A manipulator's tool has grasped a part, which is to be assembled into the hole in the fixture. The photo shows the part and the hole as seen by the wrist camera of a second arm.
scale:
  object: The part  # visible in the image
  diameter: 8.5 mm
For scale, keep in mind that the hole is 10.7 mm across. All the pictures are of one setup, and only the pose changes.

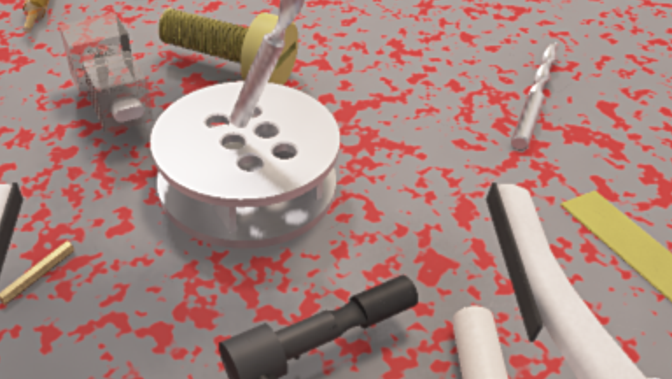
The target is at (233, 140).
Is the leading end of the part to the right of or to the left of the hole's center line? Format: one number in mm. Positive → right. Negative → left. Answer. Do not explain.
2.2

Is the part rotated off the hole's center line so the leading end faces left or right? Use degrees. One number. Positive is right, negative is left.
-21.3

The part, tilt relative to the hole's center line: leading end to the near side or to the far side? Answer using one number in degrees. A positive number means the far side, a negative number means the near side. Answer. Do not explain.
3.1
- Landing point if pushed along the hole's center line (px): (238, 139)

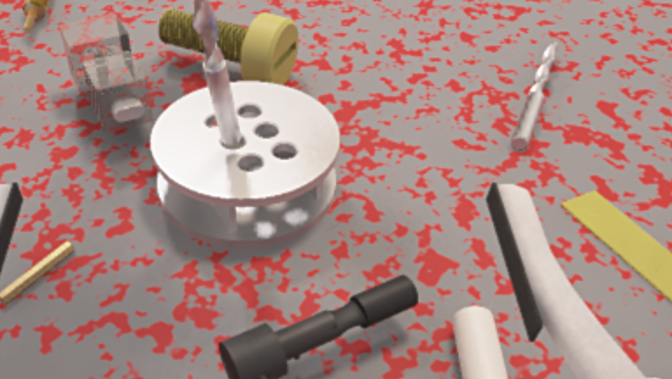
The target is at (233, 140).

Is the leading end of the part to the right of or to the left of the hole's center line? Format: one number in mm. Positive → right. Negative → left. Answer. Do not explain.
-0.7

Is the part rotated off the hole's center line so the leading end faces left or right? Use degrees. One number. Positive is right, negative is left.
6.6

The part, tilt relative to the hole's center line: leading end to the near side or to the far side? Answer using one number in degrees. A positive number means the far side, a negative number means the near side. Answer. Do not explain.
11.8
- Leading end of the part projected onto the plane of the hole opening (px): (232, 150)

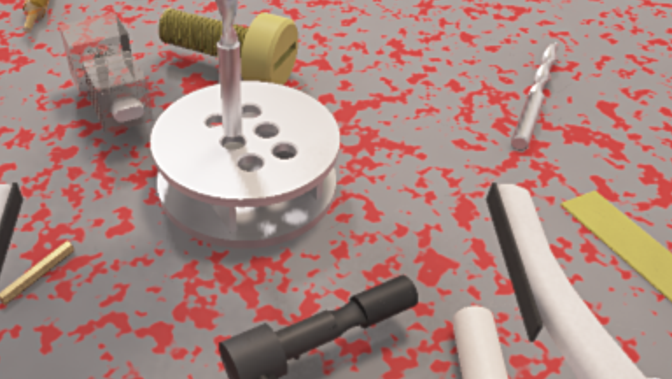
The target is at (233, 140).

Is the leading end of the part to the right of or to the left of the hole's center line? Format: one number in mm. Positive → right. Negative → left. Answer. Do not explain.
0.0

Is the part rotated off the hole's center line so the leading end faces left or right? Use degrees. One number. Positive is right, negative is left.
0.0

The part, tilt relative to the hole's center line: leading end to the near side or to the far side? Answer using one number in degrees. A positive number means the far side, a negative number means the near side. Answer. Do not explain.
0.0
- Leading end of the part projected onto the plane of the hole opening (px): (233, 140)

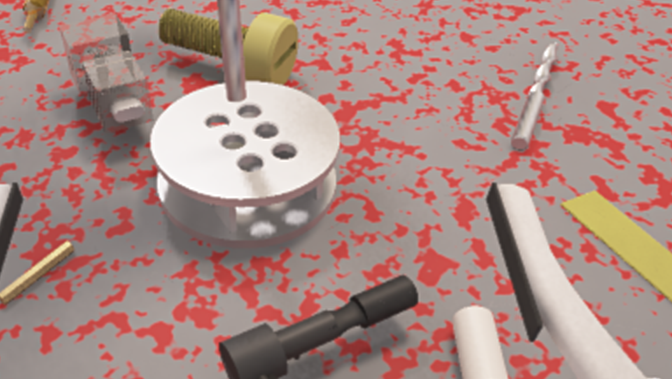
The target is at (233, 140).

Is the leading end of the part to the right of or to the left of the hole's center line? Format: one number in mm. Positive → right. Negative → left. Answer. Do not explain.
2.2

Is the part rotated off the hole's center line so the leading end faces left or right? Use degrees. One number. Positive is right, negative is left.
2.4

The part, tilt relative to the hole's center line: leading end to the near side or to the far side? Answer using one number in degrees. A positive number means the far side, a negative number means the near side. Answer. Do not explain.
-11.5
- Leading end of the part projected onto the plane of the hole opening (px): (238, 141)

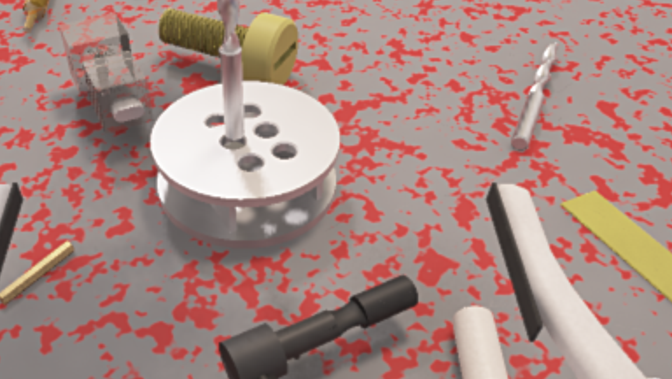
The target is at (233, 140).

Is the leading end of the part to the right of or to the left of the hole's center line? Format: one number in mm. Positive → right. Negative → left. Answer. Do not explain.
0.8

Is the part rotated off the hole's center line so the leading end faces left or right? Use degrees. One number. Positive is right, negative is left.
0.3

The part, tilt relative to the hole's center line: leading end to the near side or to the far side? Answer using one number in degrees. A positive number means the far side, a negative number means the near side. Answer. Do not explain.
1.2
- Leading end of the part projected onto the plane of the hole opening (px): (235, 137)

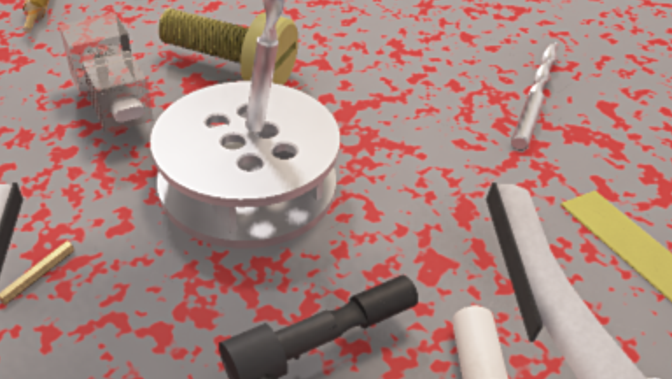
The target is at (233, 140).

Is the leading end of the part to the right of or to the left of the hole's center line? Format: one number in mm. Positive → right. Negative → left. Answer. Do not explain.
9.3

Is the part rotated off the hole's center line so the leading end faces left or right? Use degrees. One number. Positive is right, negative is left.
-8.1

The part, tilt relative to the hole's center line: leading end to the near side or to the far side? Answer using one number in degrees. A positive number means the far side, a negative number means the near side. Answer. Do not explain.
-0.3
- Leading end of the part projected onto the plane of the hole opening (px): (254, 131)

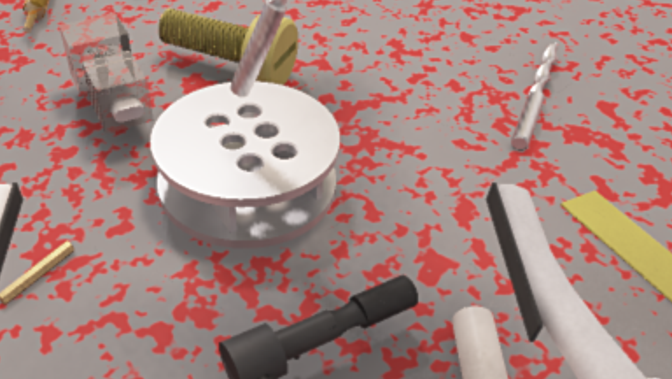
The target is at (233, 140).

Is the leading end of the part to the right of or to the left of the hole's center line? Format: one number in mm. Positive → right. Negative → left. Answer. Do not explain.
3.2

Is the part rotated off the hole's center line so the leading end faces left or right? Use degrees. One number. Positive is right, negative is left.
-21.0

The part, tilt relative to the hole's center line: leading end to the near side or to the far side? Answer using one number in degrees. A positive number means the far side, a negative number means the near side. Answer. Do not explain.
4.4
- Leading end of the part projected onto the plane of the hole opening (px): (240, 134)

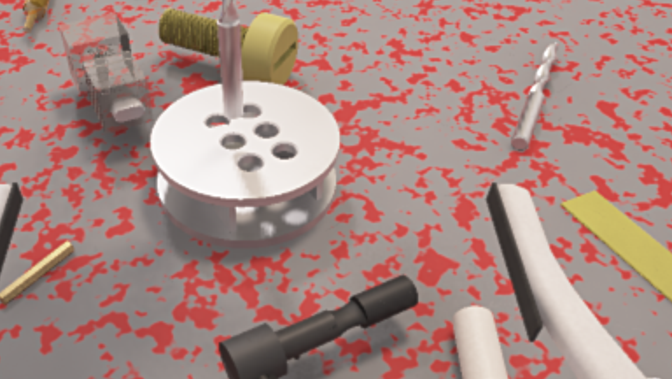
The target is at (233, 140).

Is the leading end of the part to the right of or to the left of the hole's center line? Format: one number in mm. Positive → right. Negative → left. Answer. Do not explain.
0.7

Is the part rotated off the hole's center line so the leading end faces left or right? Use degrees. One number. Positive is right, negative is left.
0.4

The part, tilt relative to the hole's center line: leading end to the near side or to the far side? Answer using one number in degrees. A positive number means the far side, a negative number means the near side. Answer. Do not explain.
0.0
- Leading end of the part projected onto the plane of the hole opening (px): (234, 140)
